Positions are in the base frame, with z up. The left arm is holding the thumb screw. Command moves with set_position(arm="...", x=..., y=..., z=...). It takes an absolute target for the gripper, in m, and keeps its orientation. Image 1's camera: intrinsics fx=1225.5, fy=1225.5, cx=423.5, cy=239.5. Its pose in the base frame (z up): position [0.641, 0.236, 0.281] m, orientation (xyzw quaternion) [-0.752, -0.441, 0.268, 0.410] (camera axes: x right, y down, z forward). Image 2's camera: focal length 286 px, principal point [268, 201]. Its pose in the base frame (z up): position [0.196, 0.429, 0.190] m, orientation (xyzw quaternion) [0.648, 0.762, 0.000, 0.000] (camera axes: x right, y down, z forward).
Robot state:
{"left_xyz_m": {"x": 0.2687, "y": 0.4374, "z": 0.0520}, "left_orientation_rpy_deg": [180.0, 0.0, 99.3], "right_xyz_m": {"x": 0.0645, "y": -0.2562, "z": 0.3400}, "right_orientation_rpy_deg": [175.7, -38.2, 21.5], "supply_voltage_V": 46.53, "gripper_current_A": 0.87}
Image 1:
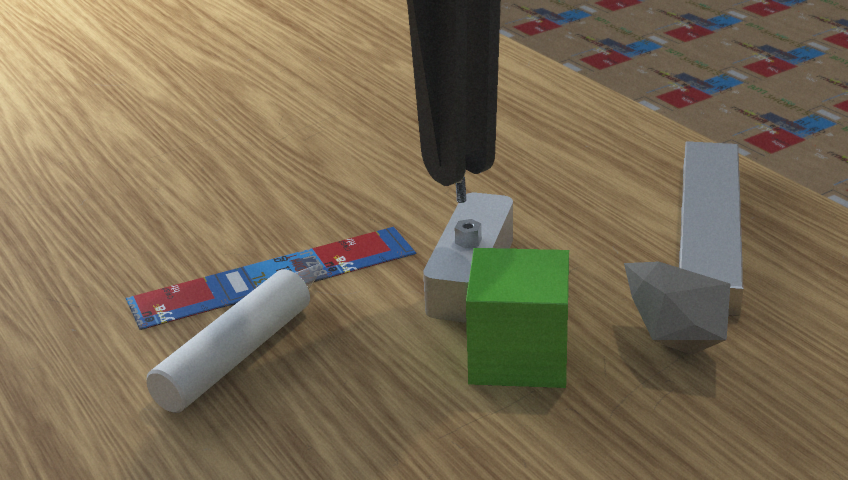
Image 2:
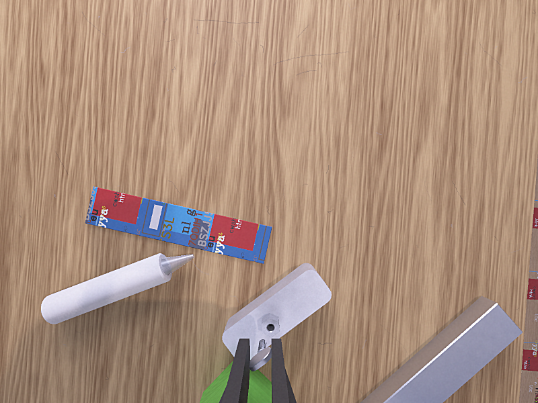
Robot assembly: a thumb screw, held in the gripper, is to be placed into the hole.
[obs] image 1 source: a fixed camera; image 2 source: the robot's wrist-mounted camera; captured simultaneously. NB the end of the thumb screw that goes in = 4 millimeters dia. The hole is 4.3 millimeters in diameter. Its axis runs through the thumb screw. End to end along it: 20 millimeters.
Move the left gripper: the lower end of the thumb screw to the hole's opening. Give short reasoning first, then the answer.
Now at {"x": 0.2687, "y": 0.4374, "z": 0.0520}
Move by {"x": -0.0022, "y": 0.0038, "z": -0.0139}
x: 0.2687 - 0.0022 = 0.2665
y: 0.4374 + 0.0038 = 0.4412
z: 0.0520 - 0.0139 = 0.0381
So: set_position(arm="left", x=0.2665, y=0.4412, z=0.0381)
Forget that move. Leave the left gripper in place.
set_position(arm="left", x=0.2687, y=0.4374, z=0.0520)
